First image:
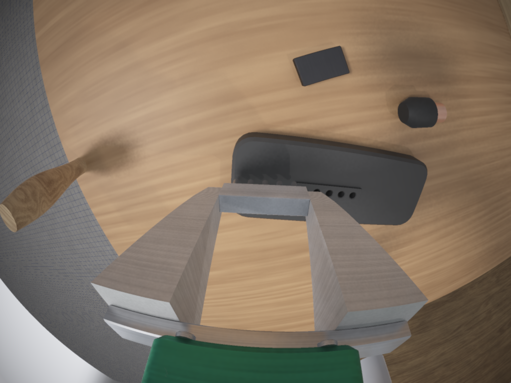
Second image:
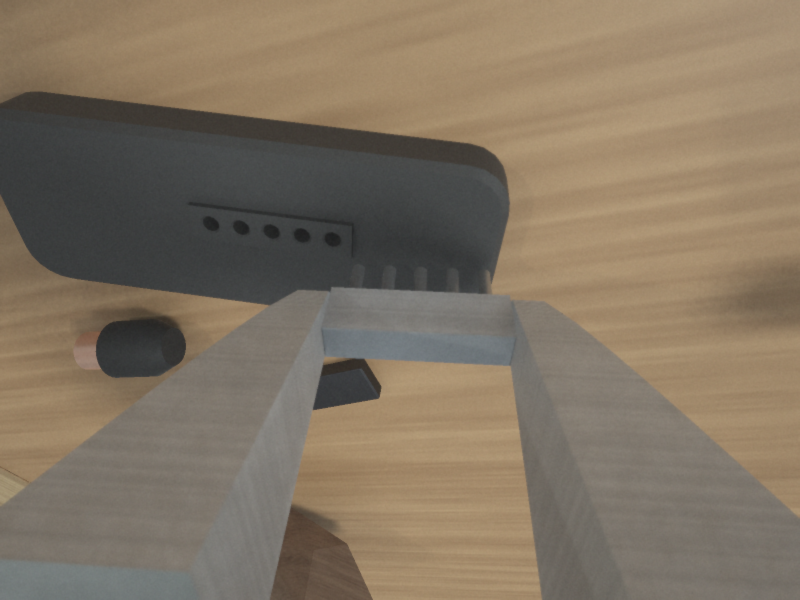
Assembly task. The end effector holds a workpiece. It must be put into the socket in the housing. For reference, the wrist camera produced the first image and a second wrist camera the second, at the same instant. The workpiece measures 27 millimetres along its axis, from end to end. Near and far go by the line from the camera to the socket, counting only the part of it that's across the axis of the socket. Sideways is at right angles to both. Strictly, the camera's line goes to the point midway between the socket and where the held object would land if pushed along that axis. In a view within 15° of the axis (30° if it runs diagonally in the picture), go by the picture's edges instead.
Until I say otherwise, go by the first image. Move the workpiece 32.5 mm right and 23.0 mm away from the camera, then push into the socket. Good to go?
Not yet. Swing the workpiece's rear end 2° right and 2° away from the camera, pivoting on its leading end. Roll it 4° clockwise, as seen from its rear end. Then make that move, and push it straight in.

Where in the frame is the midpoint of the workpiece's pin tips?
(265, 182)

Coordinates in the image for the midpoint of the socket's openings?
(329, 193)

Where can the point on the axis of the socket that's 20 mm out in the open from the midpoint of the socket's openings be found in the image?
(339, 211)

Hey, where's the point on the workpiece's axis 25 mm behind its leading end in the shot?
(264, 204)

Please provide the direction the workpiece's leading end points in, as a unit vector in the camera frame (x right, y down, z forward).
[0.06, -0.43, 0.90]

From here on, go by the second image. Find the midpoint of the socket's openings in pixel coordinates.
(270, 232)

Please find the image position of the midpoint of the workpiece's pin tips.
(421, 271)

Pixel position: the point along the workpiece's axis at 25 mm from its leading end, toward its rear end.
(417, 341)

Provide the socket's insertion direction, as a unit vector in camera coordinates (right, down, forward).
[0.11, -0.63, 0.77]

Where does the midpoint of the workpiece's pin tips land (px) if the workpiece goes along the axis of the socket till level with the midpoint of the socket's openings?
(421, 267)

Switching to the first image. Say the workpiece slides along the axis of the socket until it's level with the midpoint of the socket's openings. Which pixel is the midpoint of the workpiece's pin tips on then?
(265, 180)
